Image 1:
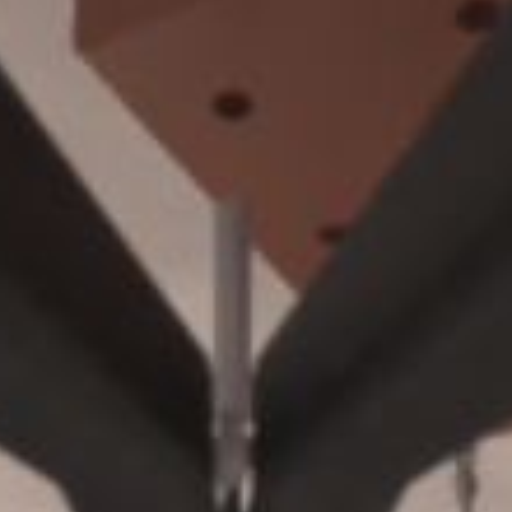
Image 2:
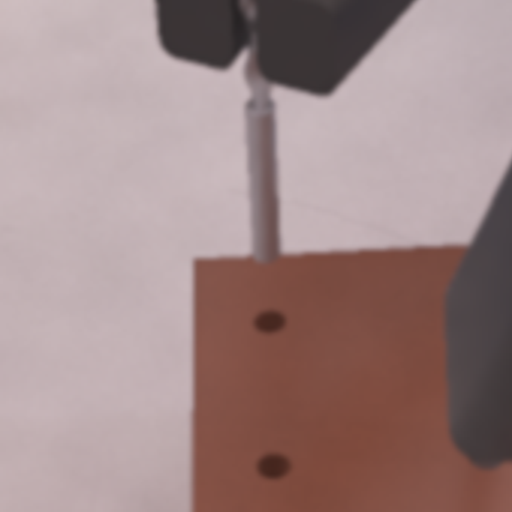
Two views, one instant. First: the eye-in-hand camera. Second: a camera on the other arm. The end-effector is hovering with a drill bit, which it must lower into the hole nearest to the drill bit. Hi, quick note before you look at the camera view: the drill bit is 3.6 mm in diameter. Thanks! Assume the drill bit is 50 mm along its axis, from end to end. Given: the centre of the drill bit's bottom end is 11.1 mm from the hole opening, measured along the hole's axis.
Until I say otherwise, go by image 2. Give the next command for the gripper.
It's lined up and straight, so slide it straight in.
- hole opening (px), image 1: [232, 106]
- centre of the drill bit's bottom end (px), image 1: [232, 206]
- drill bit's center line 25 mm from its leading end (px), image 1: [232, 447]
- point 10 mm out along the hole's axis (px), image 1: [232, 196]
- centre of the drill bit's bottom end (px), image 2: [266, 255]
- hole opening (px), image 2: [269, 321]
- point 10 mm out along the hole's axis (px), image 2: [267, 261]
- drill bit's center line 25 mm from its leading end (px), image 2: [258, 85]
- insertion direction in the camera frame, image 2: [0.10, 0.62, 0.78]
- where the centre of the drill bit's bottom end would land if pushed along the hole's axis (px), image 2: [269, 321]
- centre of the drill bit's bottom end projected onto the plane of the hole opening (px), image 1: [232, 106]
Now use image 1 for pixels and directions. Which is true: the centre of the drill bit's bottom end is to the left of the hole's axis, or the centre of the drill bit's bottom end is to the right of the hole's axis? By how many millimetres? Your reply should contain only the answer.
0.0 mm
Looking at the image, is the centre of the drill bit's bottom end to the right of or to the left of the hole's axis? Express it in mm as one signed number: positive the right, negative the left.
0.0
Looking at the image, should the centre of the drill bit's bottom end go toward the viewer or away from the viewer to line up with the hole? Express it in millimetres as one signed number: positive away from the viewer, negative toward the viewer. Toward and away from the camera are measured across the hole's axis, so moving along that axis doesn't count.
0.0
